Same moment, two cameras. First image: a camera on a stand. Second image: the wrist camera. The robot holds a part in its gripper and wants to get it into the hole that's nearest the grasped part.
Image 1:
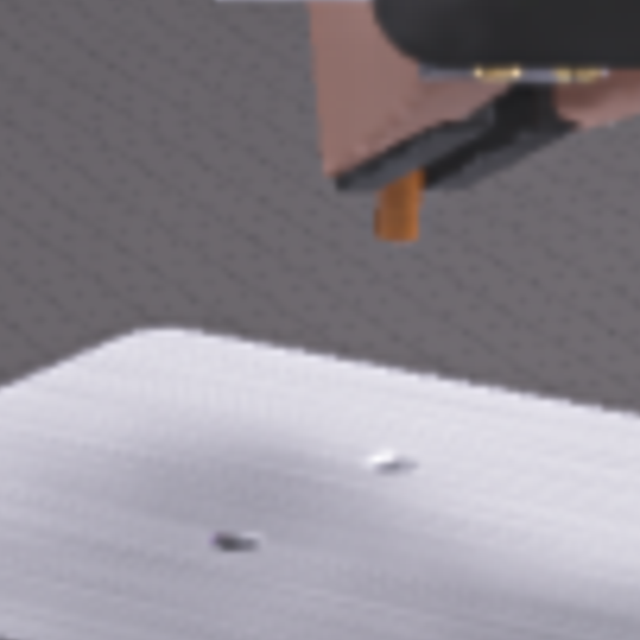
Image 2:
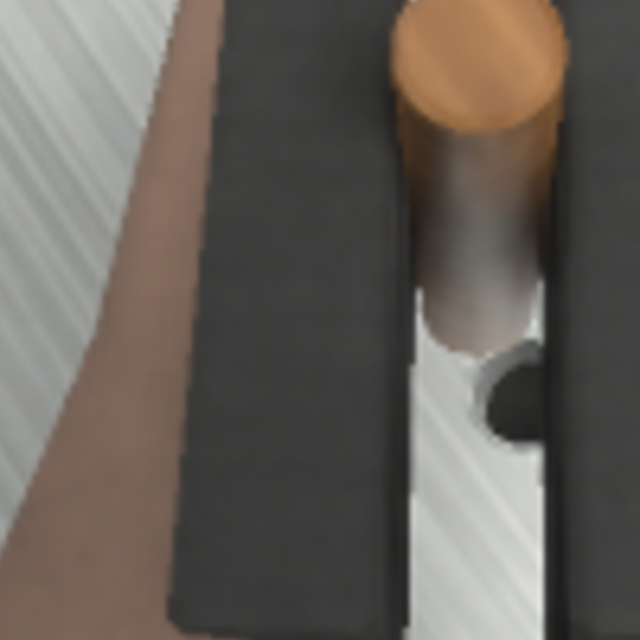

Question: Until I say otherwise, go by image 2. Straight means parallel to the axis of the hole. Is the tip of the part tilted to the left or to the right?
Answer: The tip is tilted to the left.
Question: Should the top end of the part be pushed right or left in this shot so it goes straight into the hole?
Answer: Left.
